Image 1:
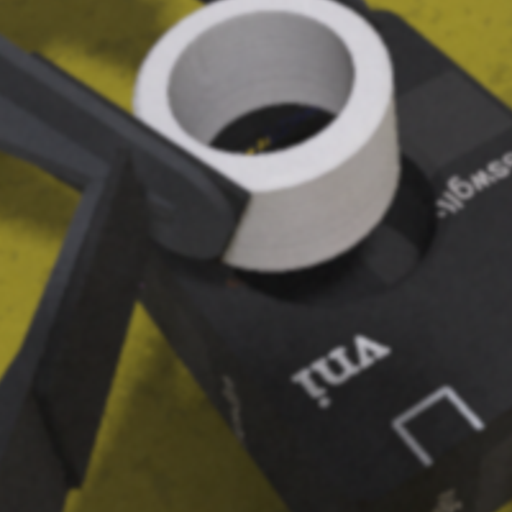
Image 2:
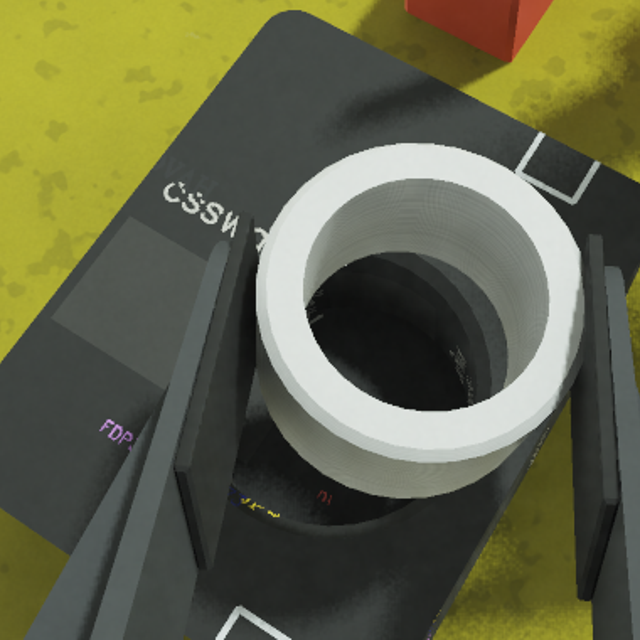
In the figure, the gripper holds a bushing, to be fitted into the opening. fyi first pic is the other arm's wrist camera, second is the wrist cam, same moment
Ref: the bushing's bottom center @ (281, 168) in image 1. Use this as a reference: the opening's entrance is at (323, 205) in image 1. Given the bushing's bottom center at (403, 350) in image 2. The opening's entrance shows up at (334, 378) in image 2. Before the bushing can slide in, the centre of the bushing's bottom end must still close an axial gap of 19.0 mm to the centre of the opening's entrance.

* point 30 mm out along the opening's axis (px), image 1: (314, 80)
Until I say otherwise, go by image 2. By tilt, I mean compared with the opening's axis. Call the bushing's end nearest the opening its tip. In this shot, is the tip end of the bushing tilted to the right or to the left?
It's tilted to the left.
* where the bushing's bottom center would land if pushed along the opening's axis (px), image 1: (290, 243)
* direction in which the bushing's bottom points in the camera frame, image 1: [0.08, 0.58, 0.81]
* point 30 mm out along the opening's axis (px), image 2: (316, 307)
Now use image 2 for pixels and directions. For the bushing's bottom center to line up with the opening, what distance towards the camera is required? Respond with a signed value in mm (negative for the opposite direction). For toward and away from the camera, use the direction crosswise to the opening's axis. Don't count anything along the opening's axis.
-3.5
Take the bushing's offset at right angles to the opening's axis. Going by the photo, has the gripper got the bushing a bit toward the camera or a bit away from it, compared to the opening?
A bit toward the camera, 3.5 mm.
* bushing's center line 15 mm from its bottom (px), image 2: (418, 311)
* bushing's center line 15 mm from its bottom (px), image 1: (268, 110)
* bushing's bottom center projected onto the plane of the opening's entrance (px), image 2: (405, 390)
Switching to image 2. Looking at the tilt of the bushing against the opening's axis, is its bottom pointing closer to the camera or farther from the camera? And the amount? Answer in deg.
1° farther
